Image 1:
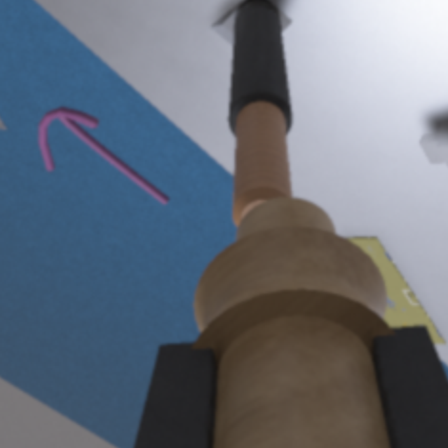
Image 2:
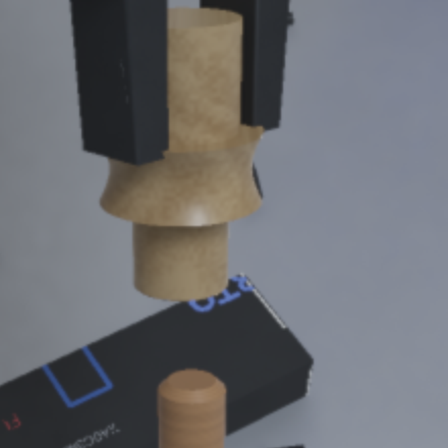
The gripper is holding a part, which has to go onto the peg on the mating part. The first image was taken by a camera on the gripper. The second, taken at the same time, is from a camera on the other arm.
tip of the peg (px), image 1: (263, 218)
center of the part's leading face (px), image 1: (285, 238)
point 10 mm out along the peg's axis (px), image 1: (264, 247)
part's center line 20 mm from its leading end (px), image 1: (291, 315)
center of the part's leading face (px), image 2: (180, 284)
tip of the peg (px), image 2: (191, 379)
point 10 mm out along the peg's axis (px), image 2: (192, 335)
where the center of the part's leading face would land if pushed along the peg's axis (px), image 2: (180, 361)
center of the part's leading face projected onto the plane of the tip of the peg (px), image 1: (281, 186)
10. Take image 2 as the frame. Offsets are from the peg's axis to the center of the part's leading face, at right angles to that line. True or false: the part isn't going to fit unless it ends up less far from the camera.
True
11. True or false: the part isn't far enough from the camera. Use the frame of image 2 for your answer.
False
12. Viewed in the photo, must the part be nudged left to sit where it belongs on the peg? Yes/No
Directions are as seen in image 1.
Yes
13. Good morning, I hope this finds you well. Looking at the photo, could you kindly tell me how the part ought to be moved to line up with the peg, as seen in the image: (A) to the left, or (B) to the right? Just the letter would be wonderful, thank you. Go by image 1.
A
